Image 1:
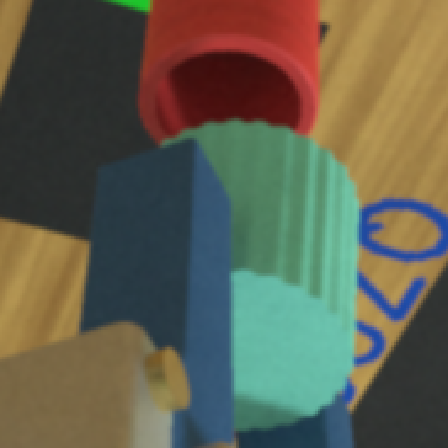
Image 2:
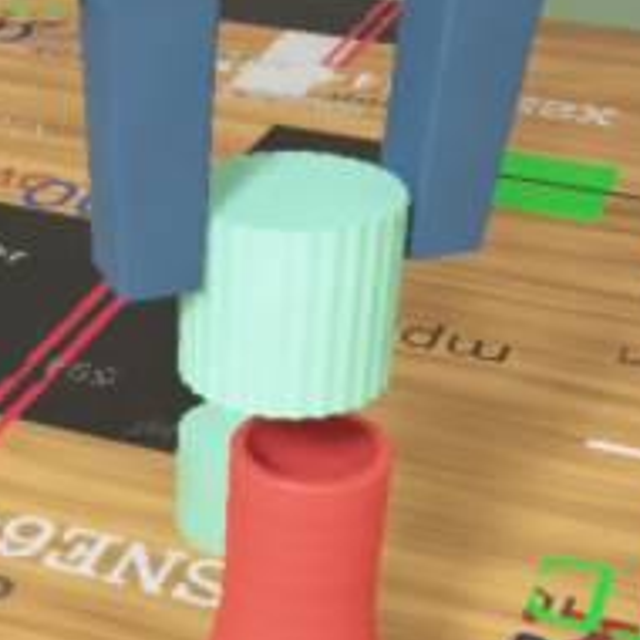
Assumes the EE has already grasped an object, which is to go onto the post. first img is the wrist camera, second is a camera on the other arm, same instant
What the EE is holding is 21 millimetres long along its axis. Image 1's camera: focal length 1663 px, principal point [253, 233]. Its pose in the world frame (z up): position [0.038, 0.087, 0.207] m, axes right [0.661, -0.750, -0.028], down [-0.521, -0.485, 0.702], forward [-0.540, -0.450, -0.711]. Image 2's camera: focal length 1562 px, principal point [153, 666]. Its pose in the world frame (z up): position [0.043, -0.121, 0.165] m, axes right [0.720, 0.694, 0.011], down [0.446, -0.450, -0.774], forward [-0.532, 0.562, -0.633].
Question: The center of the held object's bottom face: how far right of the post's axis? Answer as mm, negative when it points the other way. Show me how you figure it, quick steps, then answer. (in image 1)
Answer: Leading end at [245, 205], post at [228, 107]
Gap along the axis ≈ 11.4 mm
Pushed straight on, it lands at [248, 135]
Its miss has a component of 22.0 px right
Scale that way ≈ 8.88 px/mm
Offset = 22.0 / 8.88 = 2.5 mm
Answer: 2.5

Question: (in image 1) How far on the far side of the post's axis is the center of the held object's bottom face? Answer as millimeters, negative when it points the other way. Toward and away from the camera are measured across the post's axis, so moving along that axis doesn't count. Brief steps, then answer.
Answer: Image 1: leading end at [245, 205], post at [228, 107]
Image 2: leading end at [284, 368], post at [311, 444]
Let g be the gap along the axis, d the offset away from image 1's camera, and s the offset to the right in image 1
s ≈ 2.5 mm
In image 1 it looks 10.4 mm out along the axis: 0.65 g + 0.76 d - 0.01 s = 10.4
In image 2 it looks 8.5 mm out along the axis: 0.86 g - 0.02 d - 0.51 s = 8.5
Solving: g = 11.5 mm, d = 3.9 mm
Answer: 3.9
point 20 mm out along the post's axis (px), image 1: [220, 233]
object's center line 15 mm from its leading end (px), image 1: [235, 307]
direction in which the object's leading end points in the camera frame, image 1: [0.07, -0.71, 0.70]
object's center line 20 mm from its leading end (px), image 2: [294, 201]
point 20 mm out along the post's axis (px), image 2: [324, 293]
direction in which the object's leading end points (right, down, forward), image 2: [0.00, 0.80, 0.60]
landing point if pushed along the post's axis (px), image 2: [278, 452]

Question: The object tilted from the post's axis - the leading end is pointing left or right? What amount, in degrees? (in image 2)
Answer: right, 1 deg
